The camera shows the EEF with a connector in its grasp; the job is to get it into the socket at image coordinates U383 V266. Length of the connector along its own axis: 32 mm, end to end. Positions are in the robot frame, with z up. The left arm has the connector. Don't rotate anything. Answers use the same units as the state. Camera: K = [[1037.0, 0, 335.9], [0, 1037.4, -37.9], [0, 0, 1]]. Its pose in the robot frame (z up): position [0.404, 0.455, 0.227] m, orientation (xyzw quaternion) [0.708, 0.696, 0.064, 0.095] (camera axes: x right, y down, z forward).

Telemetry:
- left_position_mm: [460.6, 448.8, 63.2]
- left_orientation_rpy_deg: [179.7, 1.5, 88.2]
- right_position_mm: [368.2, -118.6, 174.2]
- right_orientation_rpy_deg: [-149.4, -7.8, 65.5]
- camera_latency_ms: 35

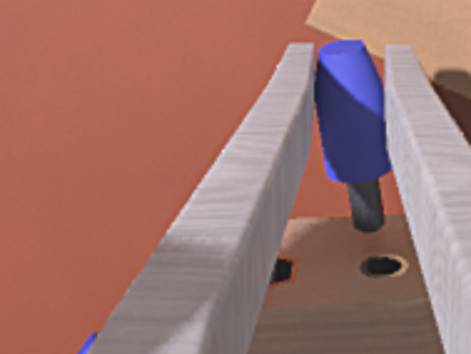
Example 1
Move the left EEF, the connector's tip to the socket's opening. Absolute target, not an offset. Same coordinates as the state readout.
[462.5, 451.1, 72.9]
